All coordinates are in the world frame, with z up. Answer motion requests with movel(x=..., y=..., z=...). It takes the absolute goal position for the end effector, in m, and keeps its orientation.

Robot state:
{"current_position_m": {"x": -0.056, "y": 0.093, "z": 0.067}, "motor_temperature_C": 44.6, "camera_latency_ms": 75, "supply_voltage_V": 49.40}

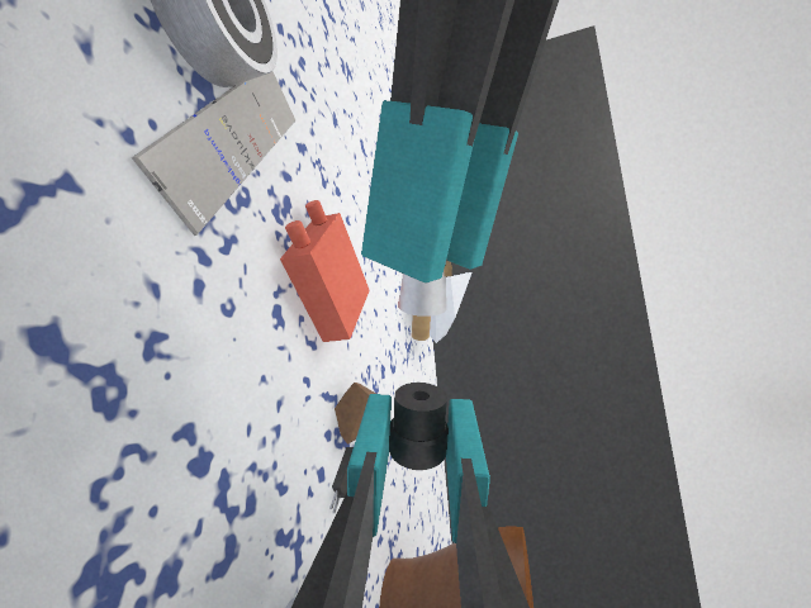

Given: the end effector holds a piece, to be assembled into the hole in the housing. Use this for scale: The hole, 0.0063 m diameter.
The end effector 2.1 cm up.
movel(x=-0.056, y=0.093, z=0.088)
